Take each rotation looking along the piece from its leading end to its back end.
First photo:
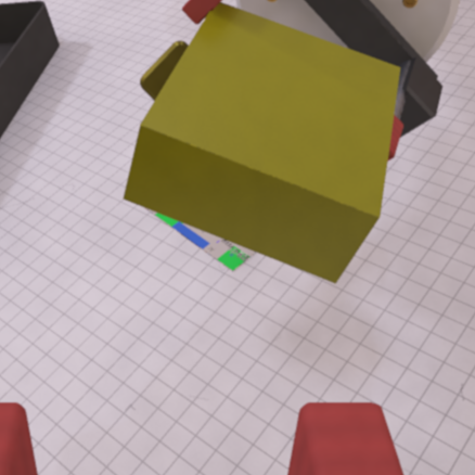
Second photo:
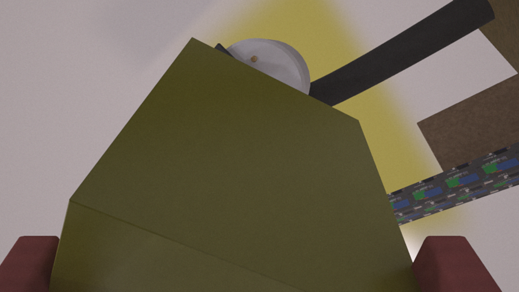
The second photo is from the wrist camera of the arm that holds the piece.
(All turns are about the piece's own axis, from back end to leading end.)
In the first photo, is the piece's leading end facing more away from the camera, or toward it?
toward
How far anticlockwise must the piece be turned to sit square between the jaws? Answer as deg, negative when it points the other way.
-25.7
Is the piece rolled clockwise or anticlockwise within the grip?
anticlockwise
